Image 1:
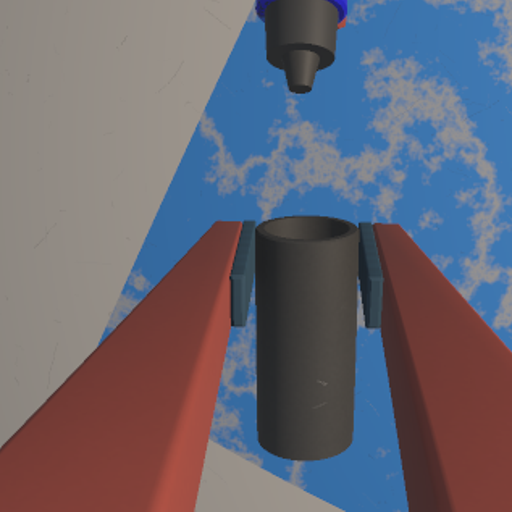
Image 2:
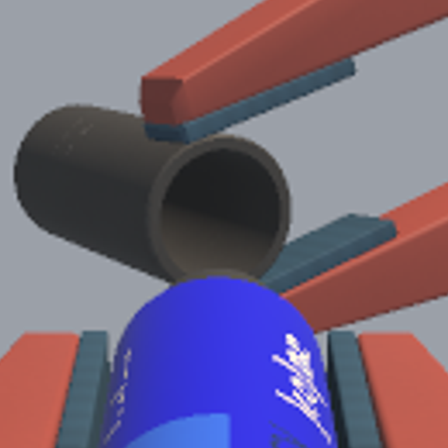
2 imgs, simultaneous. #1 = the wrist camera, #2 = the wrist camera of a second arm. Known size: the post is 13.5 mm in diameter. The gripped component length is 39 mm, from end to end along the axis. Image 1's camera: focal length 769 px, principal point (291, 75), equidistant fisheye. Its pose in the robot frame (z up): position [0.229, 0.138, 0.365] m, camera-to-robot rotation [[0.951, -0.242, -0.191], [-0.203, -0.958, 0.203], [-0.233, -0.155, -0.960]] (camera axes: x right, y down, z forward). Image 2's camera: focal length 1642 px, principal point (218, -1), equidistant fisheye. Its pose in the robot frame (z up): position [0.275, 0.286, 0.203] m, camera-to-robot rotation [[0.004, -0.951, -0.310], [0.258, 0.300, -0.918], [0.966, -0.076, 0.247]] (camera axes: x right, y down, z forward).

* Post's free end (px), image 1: (300, 89)
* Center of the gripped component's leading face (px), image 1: (307, 227)
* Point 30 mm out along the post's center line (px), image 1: (296, 260)
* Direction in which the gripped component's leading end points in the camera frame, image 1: [0.00, -1.00, -0.07]
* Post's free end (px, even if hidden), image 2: (218, 312)
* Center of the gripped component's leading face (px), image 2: (221, 216)
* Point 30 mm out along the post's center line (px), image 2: (218, 217)
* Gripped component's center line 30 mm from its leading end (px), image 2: (106, 180)
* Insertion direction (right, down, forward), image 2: [0.00, 0.15, -0.99]
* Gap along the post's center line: 25 mm
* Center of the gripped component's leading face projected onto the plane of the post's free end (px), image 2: (222, 294)
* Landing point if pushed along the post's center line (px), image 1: (309, 87)
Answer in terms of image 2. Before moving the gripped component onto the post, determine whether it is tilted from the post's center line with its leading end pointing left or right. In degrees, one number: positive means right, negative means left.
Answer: 27
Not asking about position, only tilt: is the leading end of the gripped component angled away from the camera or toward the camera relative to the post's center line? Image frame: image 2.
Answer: Toward
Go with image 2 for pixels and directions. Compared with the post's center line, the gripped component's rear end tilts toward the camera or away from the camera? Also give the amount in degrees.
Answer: Away, 7°
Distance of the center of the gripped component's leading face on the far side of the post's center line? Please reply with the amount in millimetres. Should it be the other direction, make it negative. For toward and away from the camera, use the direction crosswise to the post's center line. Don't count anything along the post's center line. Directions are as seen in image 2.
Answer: -2
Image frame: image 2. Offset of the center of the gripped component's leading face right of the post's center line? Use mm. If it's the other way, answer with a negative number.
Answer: 0
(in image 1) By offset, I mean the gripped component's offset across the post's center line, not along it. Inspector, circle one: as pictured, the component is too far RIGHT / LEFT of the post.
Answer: Right
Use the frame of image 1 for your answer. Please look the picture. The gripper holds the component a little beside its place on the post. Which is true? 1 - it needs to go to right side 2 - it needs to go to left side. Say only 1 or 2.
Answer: 2
